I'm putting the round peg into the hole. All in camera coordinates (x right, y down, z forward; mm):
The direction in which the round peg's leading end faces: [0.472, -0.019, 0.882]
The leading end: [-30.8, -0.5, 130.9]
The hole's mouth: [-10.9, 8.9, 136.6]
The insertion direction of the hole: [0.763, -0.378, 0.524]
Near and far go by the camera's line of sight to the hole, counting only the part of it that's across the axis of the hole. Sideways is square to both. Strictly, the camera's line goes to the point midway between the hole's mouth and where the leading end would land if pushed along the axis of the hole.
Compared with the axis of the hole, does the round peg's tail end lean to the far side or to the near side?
Near side
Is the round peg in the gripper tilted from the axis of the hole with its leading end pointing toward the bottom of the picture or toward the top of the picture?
Down
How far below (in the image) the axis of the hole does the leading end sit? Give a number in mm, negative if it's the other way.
-17.1
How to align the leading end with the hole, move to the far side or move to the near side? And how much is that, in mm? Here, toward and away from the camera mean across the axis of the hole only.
Near side, 3.0 mm
